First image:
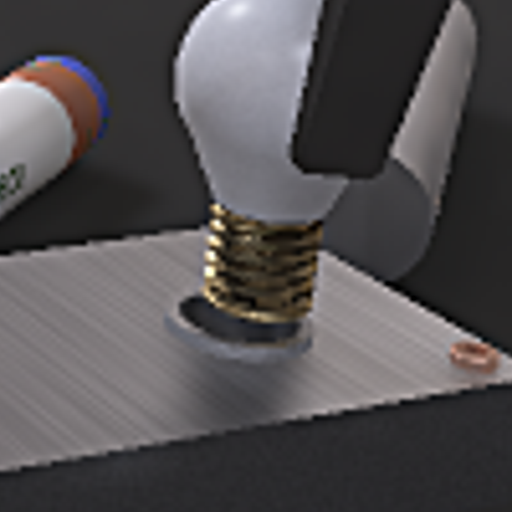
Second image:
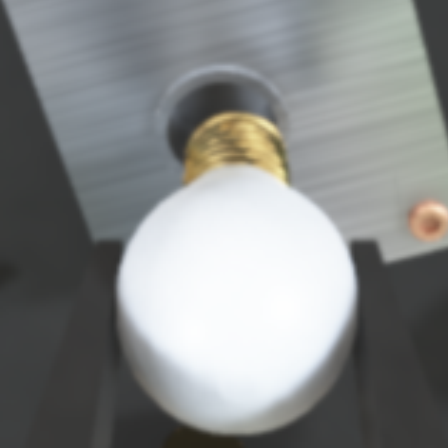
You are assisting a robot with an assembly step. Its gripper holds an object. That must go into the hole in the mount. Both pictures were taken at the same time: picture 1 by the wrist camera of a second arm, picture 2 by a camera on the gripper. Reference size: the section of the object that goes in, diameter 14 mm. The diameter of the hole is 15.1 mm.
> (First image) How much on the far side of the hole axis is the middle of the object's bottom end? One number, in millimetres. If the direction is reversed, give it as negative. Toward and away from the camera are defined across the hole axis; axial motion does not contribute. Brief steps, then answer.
The first image: leading end at (256, 300), hole at (239, 316)
The second image: leading end at (236, 155), hole at (222, 131)
Let g be the gap along the axis, d the offset away from the first image's camera, and s the offset to the right in the first image
s ≈ 1.8 mm
In the first image it looks 2.4 mm out along the axis: 0.92 g + 0.4 d = 2.4
In the second image it looks 1.9 mm across the axis (right is positive): 0.9 d - 0.44 s = 1.9
Solving: g = 1.3 mm, d = 3.0 mm
Answer: 3.0
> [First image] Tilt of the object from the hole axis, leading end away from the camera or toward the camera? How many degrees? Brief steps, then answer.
If it were straight, the object would be seen about 67° from end-on
It's seen about 65° from end-on
Its rear end leans 67 - 65 = 2° toward the camera, so its leading end points away from the camera
Answer: away, 2 deg
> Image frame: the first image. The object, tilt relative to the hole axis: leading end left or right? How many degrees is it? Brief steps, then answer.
Leading end at (256, 300)
30 mm back along its center line: (285, 83)
If it were straight, that would be at (284, 80)
The difference has a component of 1.5 px right
At about 8.45 px/mm, that's 1.5 / 8.45 = 0.2 mm
Its rear end leans asin(0.2 / 30) = 0° that way
Answer: 0 deg
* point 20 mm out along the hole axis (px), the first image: (257, 170)
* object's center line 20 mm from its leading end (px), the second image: (236, 244)
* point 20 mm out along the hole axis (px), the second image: (225, 217)
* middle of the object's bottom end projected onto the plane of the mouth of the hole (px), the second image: (236, 150)
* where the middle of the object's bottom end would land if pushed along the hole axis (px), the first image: (255, 310)
